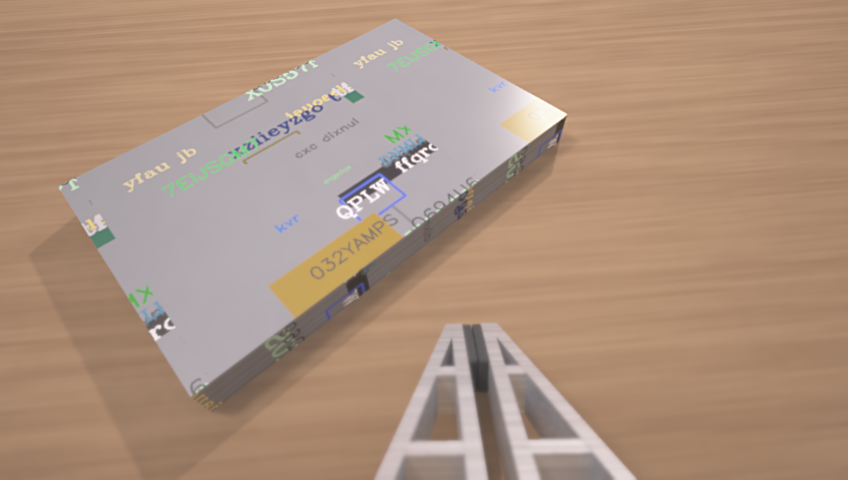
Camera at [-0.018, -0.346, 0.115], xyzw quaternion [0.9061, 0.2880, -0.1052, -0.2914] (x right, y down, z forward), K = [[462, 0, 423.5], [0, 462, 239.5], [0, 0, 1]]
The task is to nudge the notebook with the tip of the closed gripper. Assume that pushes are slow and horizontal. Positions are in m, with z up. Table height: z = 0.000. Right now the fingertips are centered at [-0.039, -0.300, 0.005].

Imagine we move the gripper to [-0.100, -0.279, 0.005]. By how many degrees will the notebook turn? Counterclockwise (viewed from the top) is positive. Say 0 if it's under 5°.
0
